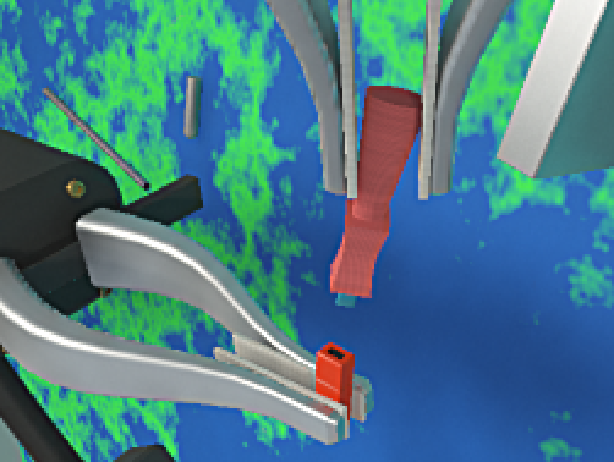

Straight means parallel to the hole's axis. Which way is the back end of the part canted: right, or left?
It's canted right.
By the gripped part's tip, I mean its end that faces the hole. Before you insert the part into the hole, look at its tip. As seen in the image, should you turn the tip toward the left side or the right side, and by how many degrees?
The right side, 7 degrees
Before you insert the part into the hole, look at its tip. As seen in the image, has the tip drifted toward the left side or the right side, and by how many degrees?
The left side, 7 degrees
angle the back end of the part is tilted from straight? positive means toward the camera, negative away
+5°
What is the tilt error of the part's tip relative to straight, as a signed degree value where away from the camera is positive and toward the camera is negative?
+5°
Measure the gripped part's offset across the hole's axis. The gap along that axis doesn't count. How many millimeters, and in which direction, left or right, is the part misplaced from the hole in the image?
1.3 mm, right
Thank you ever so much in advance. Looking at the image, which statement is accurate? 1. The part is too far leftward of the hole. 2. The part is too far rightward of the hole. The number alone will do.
2
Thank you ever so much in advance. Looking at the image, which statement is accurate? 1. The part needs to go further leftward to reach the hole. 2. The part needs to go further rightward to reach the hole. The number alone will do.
1
